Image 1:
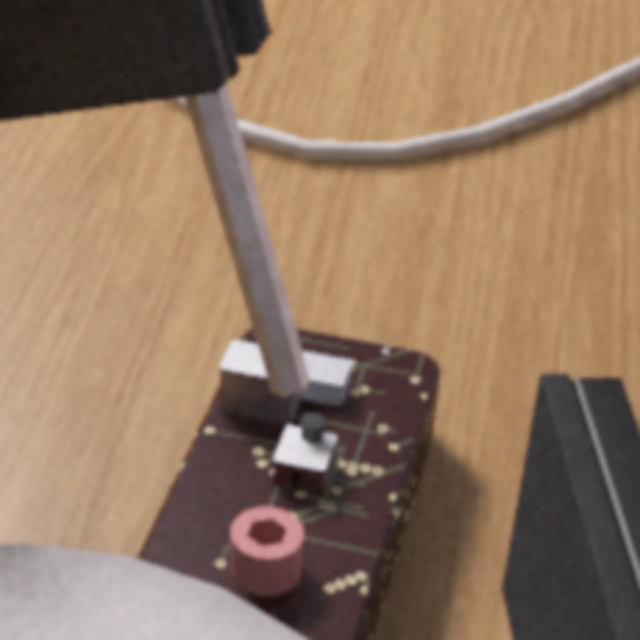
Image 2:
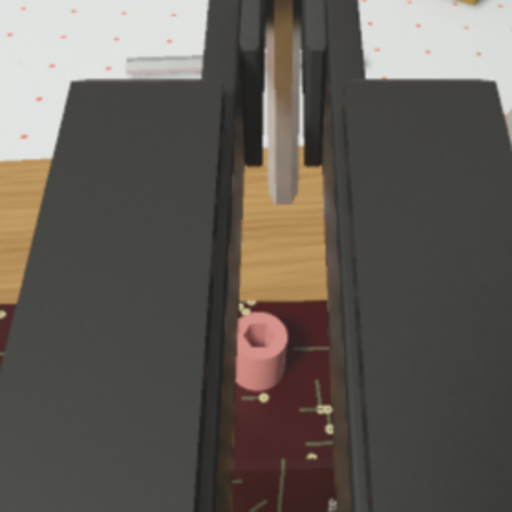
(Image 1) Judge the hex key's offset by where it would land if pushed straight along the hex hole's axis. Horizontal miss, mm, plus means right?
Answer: 2.1 mm
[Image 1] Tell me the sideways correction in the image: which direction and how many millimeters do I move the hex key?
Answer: Left, 2.1 mm
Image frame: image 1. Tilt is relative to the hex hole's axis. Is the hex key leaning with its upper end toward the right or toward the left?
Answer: Its upper end is leaning toward the left.
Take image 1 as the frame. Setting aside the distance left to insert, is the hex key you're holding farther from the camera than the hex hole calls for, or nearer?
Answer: Nearer
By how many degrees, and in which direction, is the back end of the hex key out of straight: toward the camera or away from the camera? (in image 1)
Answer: 10°, away from the camera
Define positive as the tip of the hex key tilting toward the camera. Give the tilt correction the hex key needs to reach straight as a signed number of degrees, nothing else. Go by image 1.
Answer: -10
